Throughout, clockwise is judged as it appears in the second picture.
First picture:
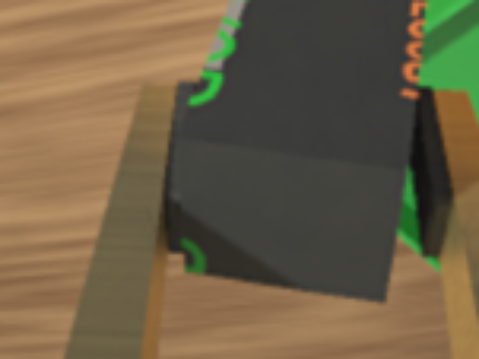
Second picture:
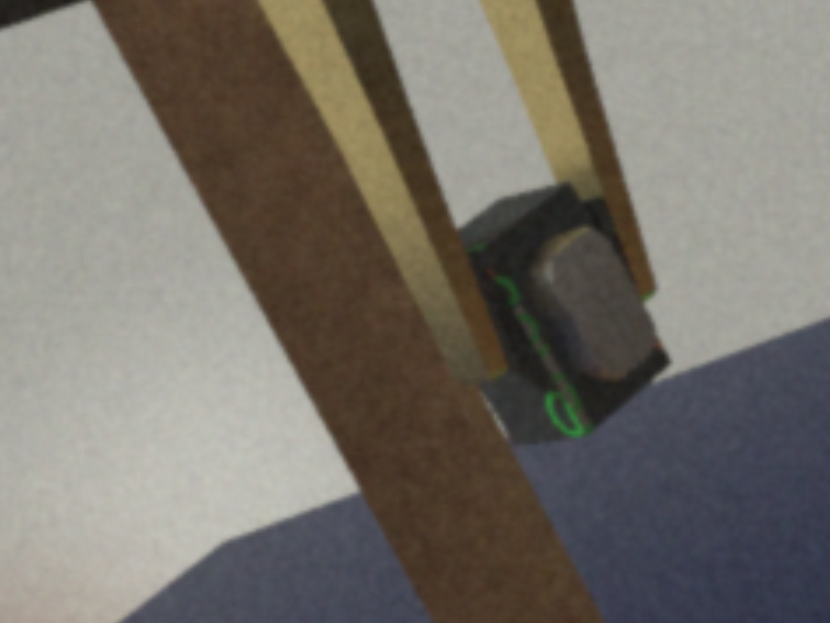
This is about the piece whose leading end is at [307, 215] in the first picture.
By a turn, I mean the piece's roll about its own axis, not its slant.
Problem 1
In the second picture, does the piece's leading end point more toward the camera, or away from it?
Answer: Toward

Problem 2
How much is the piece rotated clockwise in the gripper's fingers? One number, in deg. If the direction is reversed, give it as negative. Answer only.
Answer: -10.3

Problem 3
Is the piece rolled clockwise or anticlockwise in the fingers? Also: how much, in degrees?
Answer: 10.3° anticlockwise
